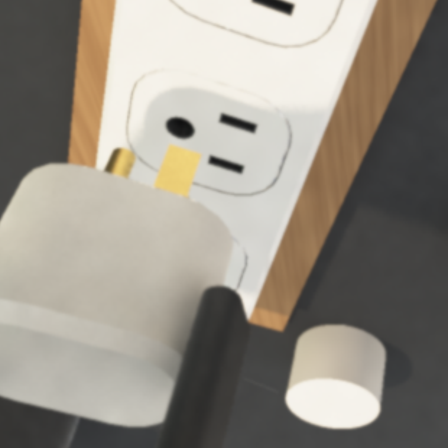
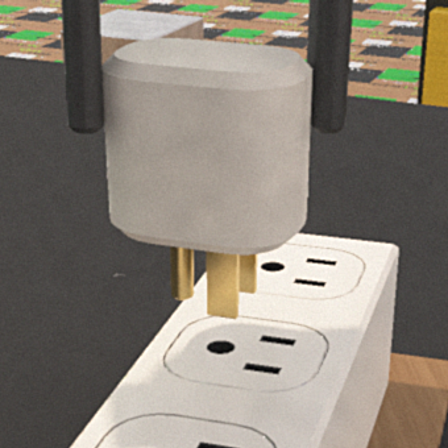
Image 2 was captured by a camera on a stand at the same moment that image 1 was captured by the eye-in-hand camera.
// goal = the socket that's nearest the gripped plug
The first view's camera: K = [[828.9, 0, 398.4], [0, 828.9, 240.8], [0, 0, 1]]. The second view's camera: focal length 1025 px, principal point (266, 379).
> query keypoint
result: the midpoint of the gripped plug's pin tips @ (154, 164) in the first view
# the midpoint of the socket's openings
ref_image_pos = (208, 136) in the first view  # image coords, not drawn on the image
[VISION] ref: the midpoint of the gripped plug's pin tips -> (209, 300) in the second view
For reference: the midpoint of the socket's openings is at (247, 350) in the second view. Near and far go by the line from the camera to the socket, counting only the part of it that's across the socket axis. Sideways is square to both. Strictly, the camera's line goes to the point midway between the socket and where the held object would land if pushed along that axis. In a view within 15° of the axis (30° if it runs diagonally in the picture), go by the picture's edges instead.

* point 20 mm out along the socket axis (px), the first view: (183, 205)
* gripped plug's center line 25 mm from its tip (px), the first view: (116, 258)
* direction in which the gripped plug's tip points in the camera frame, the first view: [0.07, -0.74, 0.67]
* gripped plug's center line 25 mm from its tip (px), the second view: (208, 185)
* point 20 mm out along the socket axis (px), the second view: (246, 265)
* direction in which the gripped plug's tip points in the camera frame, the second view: [-0.02, 0.87, 0.50]
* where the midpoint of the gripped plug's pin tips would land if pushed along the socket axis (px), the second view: (210, 347)
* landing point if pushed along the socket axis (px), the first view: (169, 127)

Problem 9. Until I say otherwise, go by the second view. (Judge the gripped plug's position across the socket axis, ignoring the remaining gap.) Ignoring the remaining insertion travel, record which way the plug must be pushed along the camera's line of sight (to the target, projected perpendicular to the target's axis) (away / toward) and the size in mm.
Toward, 2 mm

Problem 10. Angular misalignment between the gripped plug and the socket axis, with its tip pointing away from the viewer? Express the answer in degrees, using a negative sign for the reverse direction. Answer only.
-0.9

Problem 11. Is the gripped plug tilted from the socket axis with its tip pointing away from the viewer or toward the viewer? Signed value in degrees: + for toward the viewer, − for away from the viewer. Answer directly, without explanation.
0.9

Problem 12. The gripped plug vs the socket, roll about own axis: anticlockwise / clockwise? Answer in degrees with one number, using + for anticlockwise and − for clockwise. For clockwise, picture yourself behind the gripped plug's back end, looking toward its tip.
-1.1
